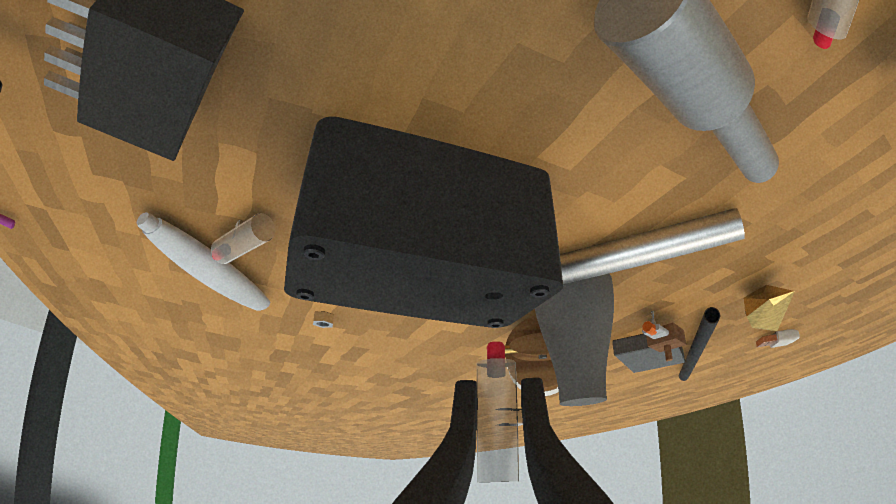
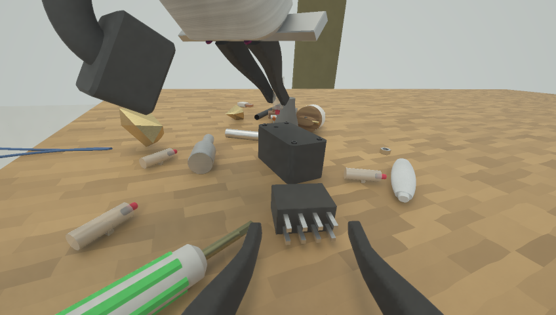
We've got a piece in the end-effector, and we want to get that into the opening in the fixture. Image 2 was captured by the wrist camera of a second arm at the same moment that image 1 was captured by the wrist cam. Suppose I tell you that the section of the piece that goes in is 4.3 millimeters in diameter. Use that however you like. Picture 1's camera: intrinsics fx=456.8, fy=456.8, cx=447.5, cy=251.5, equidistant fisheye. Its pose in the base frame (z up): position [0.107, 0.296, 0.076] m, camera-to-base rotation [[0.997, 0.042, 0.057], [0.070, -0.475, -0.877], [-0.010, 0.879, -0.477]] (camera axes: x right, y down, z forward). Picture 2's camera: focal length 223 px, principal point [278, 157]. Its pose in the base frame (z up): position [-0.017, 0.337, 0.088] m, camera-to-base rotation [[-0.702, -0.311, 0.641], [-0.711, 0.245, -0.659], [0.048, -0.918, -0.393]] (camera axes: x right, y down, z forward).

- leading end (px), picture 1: [495, 343]
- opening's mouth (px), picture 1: [493, 296]
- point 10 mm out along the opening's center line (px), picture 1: [495, 335]
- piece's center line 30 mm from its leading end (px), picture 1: [498, 471]
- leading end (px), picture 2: [277, 114]
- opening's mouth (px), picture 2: [276, 127]
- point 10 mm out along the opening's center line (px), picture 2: [276, 116]
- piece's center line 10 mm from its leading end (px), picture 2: [277, 102]
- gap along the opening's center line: 11.7 mm
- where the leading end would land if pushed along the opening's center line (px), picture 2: [276, 126]
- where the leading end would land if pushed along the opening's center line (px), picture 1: [494, 297]
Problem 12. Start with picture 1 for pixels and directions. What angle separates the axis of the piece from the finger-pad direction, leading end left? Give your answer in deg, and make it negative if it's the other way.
0
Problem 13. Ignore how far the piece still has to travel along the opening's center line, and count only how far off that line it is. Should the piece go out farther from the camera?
No
